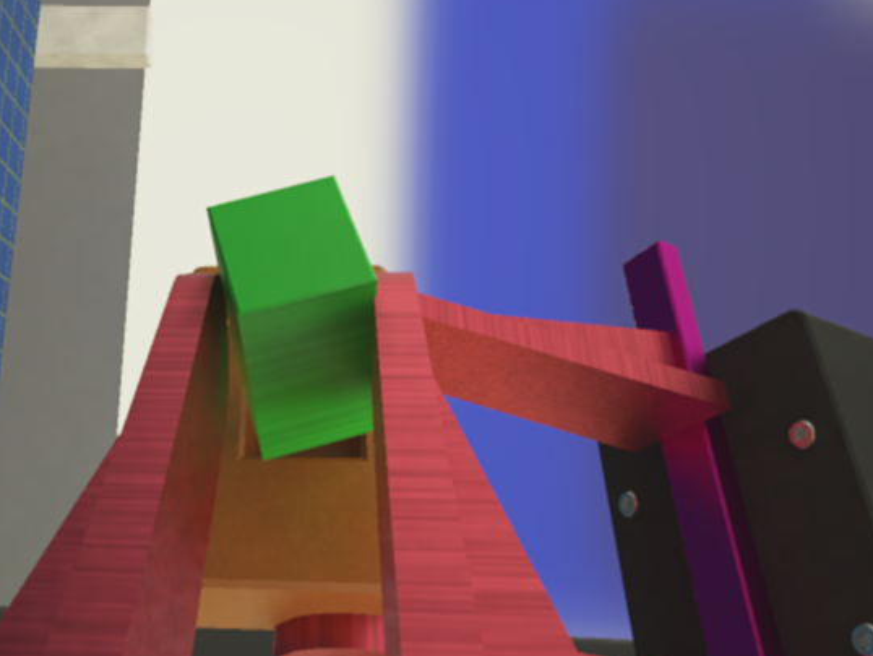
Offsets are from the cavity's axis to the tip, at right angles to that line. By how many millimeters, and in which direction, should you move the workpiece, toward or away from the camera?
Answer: 2.1 mm away from the camera
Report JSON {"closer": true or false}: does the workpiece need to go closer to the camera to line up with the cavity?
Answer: {"closer": false}
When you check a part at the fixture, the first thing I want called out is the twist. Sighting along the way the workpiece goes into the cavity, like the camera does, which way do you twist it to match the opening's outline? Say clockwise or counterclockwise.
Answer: clockwise
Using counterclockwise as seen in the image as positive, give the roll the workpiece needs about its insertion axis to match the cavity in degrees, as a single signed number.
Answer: -17
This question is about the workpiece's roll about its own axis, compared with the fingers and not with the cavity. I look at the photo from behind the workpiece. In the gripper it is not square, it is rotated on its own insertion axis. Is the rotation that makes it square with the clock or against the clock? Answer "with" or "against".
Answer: with
